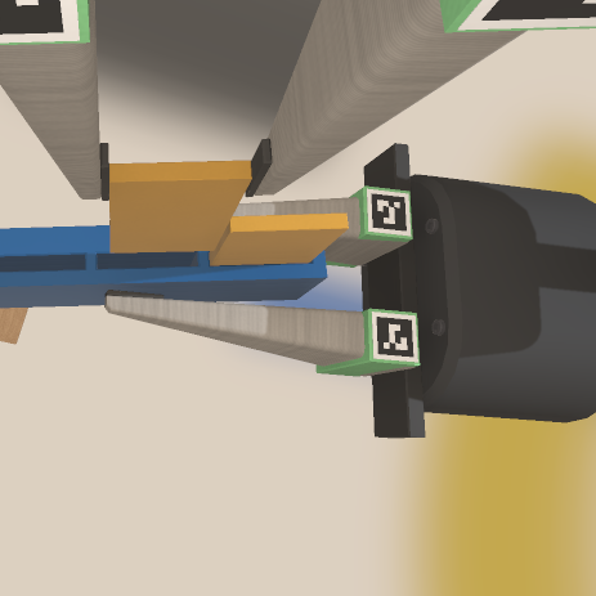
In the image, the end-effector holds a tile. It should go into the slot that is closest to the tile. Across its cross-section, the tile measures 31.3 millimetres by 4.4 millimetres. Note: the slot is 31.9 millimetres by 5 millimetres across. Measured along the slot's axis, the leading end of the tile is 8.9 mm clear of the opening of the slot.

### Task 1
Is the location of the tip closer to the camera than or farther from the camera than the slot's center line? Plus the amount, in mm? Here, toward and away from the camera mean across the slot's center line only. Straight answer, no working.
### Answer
Farther, 3 mm

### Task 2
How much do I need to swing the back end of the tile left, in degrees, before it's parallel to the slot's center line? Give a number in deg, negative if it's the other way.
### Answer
0

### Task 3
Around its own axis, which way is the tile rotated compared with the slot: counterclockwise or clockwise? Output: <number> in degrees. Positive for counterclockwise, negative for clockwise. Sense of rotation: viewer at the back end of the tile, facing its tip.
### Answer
-1

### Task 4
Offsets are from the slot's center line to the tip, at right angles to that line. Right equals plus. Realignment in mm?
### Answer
-3 mm

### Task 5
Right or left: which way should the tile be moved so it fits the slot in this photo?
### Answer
left
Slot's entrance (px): (147, 259)
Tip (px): (161, 245)
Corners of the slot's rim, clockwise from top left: (96, 253), (197, 250), (198, 265), (97, 268)
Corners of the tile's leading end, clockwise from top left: (110, 239), (213, 237), (214, 251), (110, 253)
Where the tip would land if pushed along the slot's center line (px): (159, 253)
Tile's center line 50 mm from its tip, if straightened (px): (179, 180)
